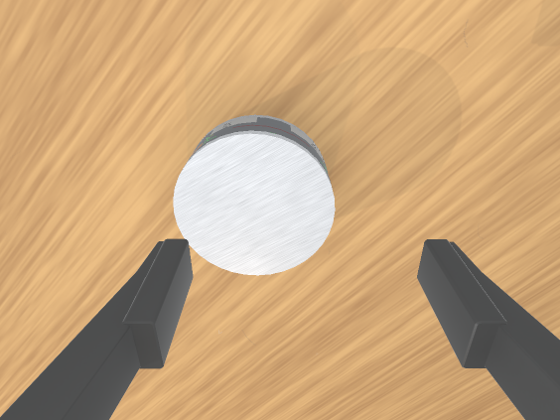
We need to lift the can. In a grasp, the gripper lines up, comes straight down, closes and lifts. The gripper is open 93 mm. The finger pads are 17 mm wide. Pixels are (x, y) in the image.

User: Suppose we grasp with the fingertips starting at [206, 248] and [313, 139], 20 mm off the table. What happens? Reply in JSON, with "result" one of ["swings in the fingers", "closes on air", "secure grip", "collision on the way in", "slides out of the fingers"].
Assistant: {"result": "secure grip"}
